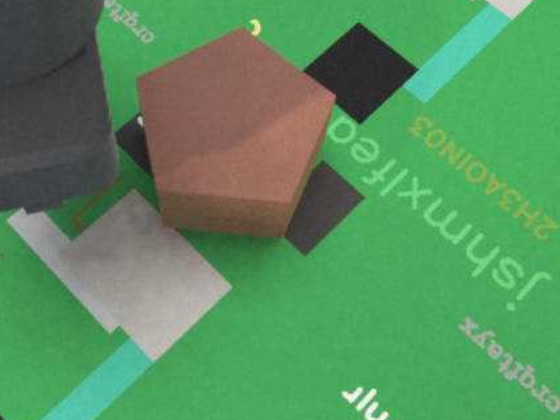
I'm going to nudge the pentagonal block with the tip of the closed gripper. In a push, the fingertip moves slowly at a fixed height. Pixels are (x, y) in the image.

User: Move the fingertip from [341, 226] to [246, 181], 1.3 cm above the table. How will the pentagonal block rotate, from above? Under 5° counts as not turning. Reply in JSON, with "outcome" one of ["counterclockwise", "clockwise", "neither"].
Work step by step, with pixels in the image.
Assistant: In the image, it goes mostly left.
The center of mass is at [231, 138]. Projected to the push's height, it's at [231, 145].
The push's line passes below the center of mass.
Pushing left, below the center of mass, turns it clockwise.
Answer: {"outcome": "clockwise"}
